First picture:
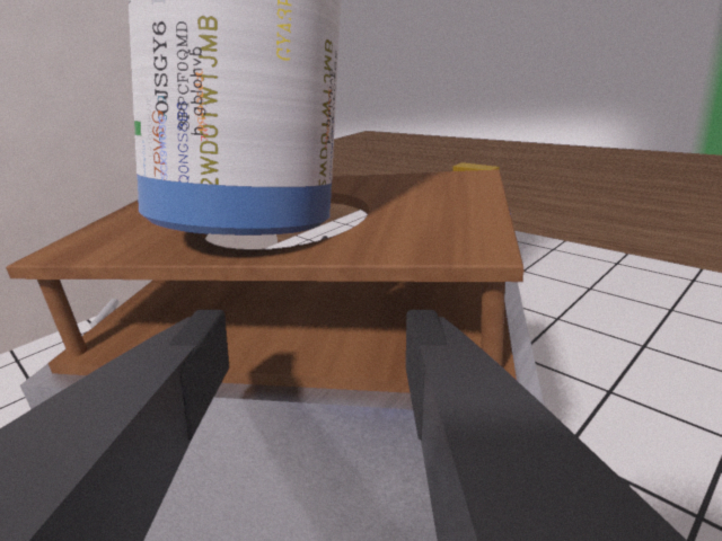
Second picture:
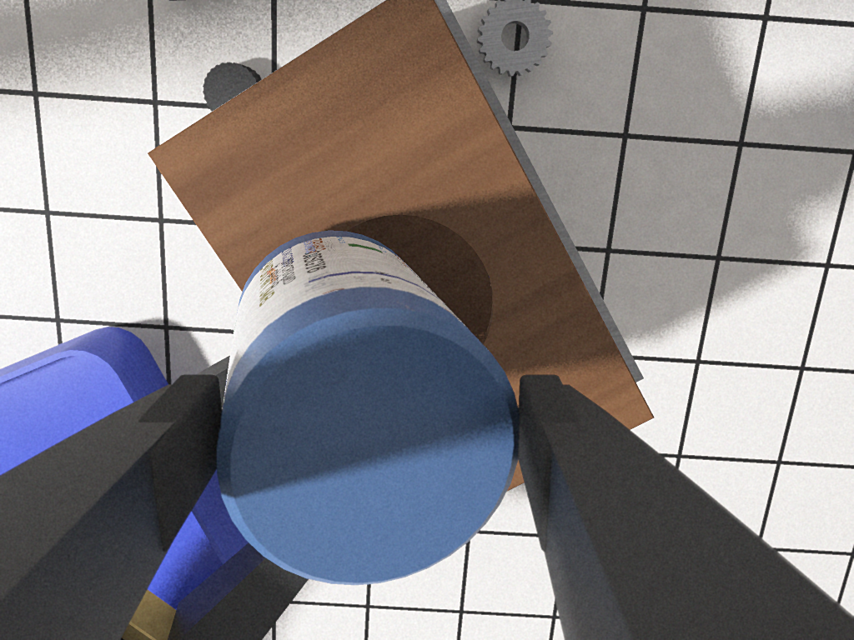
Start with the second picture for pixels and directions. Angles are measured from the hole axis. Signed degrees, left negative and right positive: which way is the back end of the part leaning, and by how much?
+13°
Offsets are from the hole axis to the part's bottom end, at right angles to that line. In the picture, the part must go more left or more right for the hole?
More right
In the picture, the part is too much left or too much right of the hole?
Too much left
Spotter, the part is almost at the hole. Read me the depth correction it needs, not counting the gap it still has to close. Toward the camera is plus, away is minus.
+7.6 mm
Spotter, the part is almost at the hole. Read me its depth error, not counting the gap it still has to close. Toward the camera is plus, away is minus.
-7.6 mm
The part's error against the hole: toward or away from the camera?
Away
